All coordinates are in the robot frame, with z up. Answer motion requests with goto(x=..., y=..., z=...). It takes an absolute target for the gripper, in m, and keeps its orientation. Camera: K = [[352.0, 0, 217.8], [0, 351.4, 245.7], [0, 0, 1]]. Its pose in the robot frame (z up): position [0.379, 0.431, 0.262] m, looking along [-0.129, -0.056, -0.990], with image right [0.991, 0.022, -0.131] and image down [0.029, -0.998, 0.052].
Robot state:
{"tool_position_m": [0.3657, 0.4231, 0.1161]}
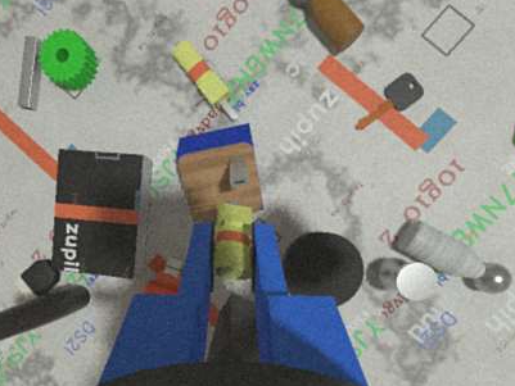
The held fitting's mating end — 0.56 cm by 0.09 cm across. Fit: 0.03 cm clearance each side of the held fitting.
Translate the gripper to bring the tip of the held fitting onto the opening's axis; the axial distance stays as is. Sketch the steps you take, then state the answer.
Now at [0.3657, 0.4231, 0.1161]
Move by [0.0031, 0.0045, 0.0019]
x: 0.3657 + 0.0031 = 0.3688
y: 0.4231 + 0.0045 = 0.4276
z: 0.1161 + 0.0019 = 0.1180
Final answer: goto(x=0.3688, y=0.4276, z=0.1180)
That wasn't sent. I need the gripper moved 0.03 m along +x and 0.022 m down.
goto(x=0.3957, y=0.4231, z=0.0941)
